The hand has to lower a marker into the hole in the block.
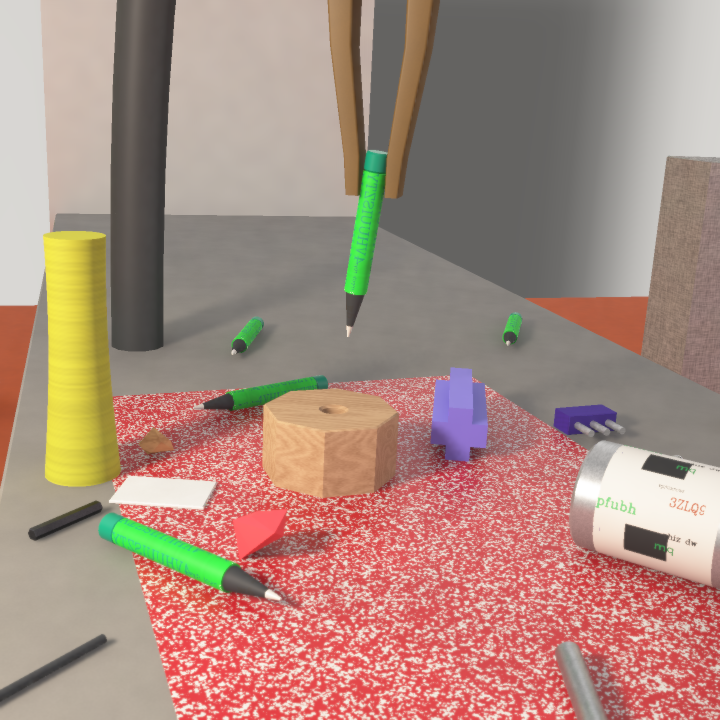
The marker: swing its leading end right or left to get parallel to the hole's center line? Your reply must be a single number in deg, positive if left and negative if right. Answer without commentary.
-7
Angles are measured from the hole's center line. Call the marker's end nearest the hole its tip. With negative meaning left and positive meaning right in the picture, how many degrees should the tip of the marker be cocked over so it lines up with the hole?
7°
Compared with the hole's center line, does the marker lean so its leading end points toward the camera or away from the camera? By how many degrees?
5 degrees away
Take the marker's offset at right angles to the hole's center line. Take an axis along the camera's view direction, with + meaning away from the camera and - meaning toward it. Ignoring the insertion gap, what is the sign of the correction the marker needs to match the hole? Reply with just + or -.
-
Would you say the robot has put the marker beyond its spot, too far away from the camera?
Yes
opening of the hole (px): (333, 409)
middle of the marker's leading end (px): (348, 336)
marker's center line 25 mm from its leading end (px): (354, 296)
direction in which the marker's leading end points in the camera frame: [-0.16, 0.93, 0.34]
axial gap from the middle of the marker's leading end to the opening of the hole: 36 mm
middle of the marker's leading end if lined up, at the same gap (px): (336, 347)
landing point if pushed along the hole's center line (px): (345, 395)
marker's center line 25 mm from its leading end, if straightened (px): (349, 294)
